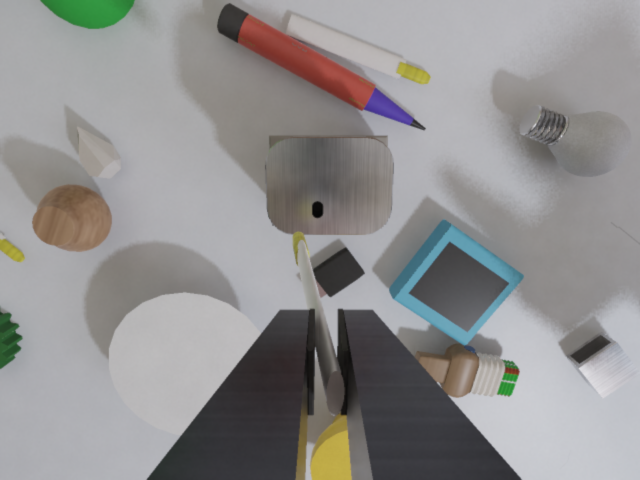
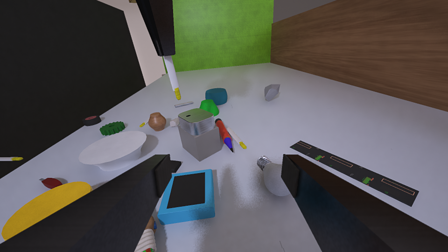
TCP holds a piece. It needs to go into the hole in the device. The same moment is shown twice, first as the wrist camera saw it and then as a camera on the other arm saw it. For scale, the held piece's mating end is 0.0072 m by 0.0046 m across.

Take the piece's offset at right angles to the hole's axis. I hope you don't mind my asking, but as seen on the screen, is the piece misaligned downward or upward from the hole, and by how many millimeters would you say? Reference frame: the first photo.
Downward, 5.7 mm

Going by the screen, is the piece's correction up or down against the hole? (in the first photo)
The correction is up on the screen.

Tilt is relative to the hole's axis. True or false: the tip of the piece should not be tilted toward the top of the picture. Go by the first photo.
True

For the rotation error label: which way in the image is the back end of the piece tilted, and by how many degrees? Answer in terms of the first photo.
Right, 8°

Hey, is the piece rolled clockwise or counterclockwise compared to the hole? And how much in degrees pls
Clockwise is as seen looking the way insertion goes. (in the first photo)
0°
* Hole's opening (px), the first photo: (317, 209)
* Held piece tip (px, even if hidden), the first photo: (297, 237)
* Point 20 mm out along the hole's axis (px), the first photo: (317, 219)
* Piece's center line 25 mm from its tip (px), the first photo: (304, 265)
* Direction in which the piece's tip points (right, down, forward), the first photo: [-0.14, -0.36, 0.92]
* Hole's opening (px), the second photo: (188, 115)
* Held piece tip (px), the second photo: (179, 99)
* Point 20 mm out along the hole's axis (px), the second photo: (185, 103)
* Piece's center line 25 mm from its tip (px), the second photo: (174, 83)
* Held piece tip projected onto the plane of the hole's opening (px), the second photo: (182, 115)
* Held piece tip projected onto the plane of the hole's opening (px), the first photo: (300, 222)
